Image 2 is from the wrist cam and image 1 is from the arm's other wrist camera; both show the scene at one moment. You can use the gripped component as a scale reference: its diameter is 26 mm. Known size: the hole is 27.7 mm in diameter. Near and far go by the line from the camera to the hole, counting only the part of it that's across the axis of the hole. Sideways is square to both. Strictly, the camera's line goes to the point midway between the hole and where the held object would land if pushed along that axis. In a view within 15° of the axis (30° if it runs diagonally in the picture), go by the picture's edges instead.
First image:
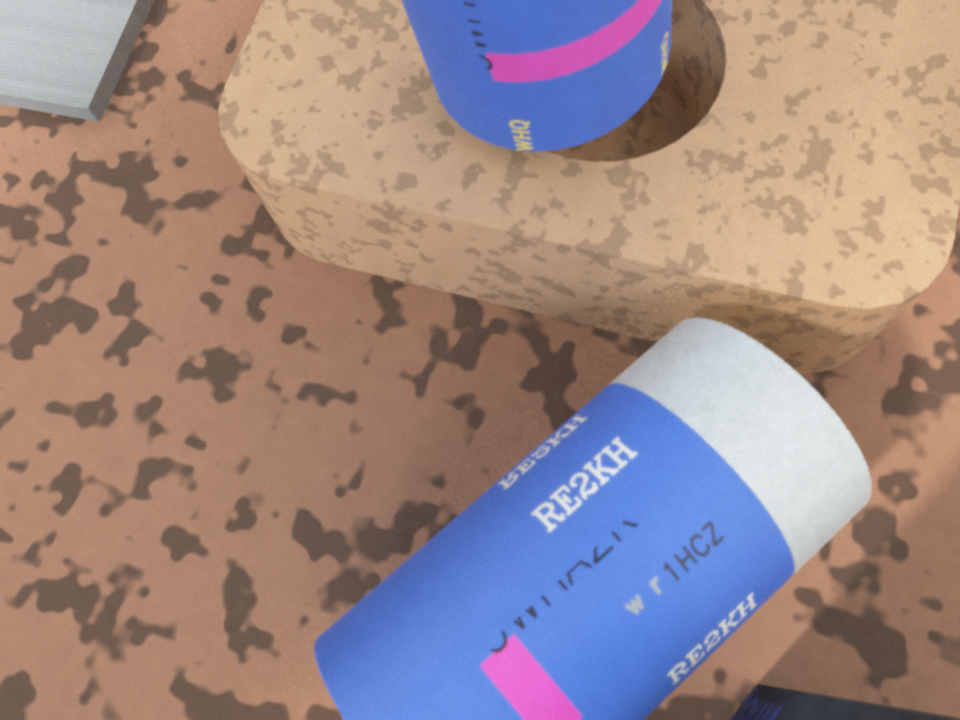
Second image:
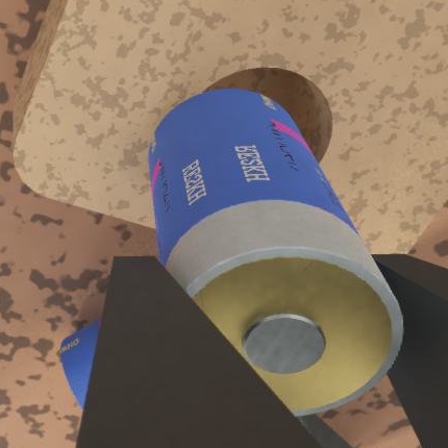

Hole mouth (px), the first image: (601, 55)
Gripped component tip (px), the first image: (548, 50)
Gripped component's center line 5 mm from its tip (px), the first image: (542, 17)
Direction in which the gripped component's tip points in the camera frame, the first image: [0.19, 0.33, 0.92]
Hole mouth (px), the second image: (252, 138)
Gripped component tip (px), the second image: (222, 154)
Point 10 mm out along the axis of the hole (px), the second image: (270, 163)
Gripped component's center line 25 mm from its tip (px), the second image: (246, 228)
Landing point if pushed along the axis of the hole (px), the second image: (217, 146)
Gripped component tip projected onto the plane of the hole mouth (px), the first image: (548, 71)
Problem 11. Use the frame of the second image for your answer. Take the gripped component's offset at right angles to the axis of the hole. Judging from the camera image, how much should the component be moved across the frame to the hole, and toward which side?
5.9 mm toward the right
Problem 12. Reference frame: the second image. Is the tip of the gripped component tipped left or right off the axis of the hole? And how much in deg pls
5° right
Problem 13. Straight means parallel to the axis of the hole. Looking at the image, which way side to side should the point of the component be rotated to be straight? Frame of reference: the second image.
Left
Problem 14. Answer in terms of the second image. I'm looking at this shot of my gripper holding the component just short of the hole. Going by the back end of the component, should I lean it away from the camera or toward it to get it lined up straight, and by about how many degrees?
Away from the camera, 5°
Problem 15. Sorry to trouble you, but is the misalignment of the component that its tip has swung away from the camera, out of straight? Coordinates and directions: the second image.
Yes
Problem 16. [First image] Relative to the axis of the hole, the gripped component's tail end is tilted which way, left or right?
Left
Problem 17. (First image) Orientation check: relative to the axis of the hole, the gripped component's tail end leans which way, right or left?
Left
